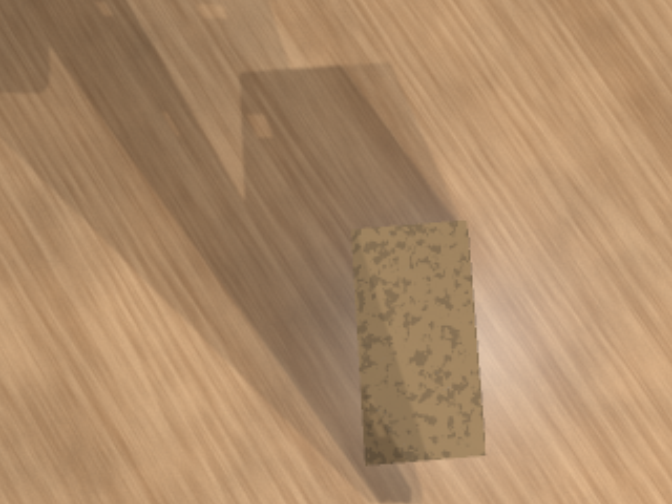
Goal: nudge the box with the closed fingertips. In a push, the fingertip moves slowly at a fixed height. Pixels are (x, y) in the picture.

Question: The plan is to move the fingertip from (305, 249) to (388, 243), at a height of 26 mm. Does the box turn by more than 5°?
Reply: Yes.
